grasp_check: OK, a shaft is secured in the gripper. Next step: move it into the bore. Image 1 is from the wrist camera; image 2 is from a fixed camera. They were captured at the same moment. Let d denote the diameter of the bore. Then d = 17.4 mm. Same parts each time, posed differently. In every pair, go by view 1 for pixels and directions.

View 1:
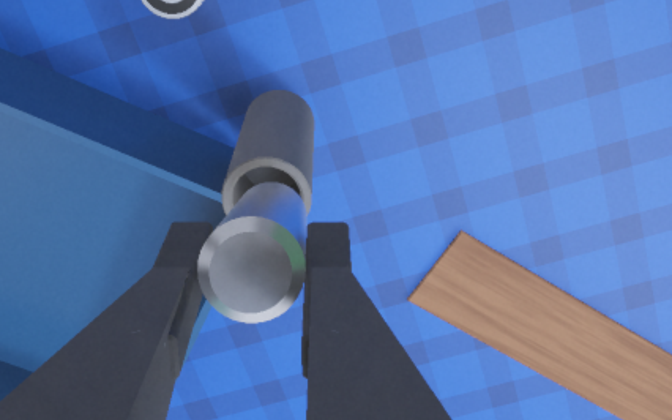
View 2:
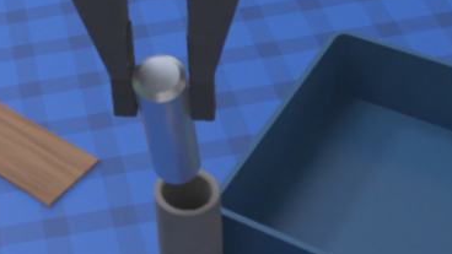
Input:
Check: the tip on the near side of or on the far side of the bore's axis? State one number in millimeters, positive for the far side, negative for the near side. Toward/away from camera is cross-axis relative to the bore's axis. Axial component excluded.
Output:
-3.3
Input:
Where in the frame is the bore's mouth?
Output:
(266, 199)
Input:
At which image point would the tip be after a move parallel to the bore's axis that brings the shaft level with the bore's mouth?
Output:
(275, 189)

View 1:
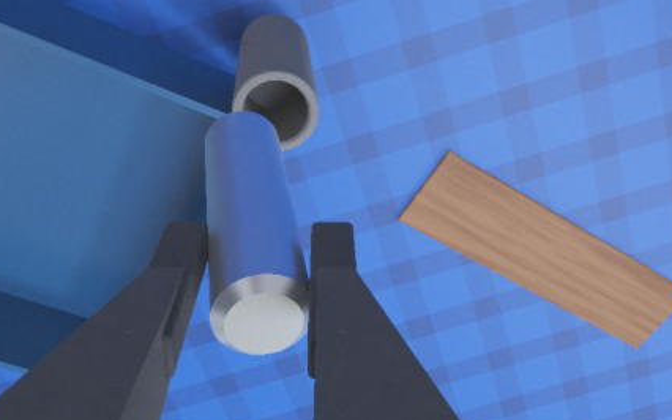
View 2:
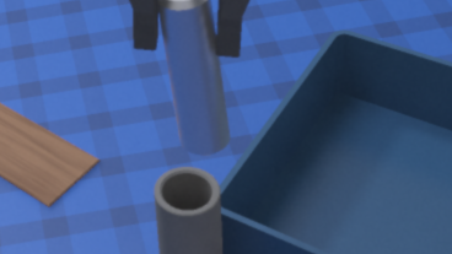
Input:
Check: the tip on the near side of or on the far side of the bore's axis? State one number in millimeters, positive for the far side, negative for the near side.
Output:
-4.2
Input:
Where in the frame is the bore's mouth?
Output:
(275, 112)
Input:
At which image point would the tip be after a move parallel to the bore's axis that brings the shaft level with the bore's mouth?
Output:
(245, 96)

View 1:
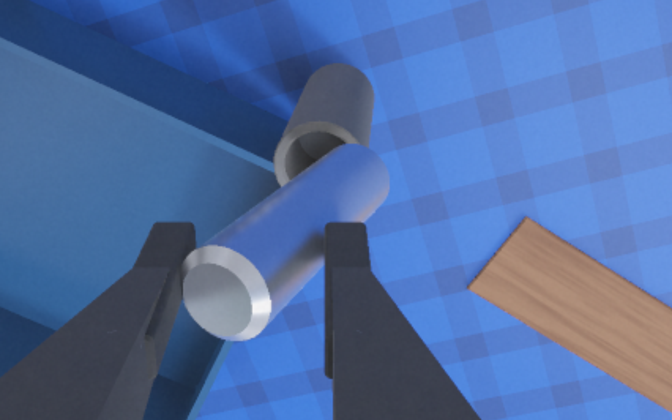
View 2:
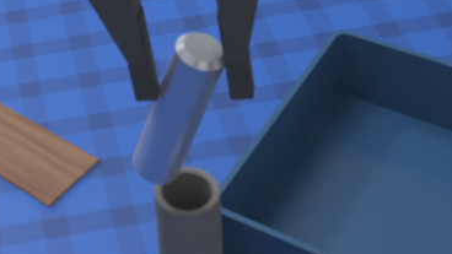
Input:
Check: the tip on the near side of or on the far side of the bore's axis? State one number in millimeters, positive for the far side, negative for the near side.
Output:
-4.9
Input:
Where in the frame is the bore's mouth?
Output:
(319, 166)
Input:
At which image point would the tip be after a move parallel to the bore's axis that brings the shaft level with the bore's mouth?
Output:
(361, 155)

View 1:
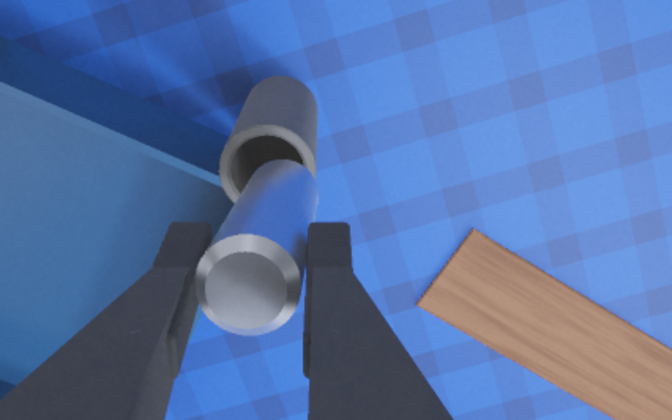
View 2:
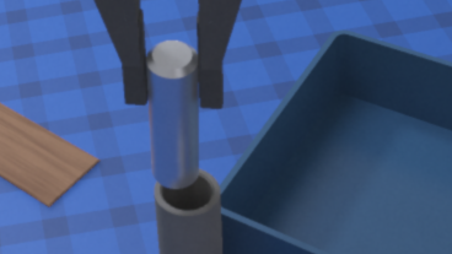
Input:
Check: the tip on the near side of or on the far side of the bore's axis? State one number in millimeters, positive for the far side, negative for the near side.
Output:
2.6
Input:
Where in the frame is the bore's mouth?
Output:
(267, 171)
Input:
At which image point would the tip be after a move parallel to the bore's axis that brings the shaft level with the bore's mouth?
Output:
(284, 185)

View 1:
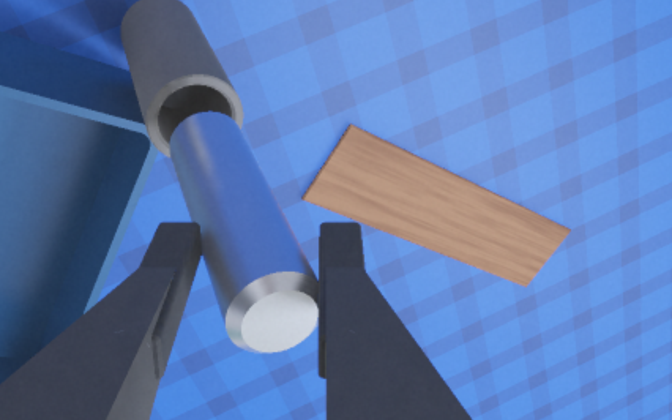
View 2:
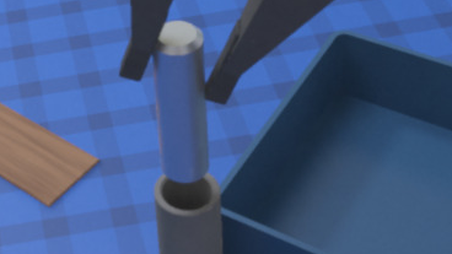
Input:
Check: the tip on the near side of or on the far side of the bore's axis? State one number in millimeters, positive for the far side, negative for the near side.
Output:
0.0
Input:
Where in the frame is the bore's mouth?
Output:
(196, 120)
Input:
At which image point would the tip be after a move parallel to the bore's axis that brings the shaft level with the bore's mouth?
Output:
(196, 120)
